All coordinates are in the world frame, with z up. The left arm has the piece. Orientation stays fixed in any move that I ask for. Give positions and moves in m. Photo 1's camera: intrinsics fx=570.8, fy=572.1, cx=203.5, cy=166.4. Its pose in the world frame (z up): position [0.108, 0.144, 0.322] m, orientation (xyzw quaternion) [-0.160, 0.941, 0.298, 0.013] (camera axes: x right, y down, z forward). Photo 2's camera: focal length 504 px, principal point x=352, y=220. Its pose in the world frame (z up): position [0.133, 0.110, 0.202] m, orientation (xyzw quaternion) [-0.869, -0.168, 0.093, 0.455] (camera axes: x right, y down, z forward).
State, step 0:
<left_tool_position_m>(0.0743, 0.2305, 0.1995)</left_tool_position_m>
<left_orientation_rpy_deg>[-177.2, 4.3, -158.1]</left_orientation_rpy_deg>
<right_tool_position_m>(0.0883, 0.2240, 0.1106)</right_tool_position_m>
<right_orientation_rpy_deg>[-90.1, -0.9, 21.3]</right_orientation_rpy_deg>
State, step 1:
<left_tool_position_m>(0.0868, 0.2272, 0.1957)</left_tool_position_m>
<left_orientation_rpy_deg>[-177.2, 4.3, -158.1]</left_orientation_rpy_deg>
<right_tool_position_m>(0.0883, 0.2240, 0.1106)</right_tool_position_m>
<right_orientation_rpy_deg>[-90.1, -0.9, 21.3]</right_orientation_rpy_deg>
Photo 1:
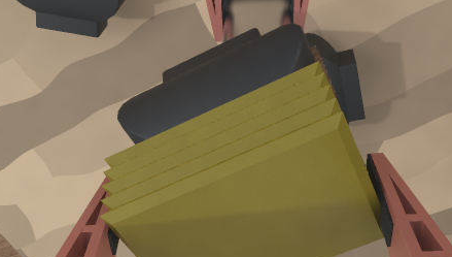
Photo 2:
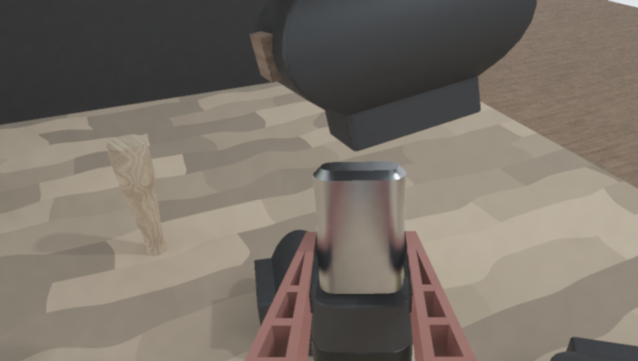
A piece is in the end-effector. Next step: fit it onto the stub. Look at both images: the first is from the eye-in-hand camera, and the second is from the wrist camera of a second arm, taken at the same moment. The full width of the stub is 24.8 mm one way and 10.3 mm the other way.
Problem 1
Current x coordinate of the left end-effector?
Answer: 0.0868
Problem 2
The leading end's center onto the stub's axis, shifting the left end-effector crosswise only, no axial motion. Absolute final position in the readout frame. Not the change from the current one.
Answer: (0.0761, 0.2237, 0.1954)
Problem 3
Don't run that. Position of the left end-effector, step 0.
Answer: (0.0743, 0.2305, 0.1995)
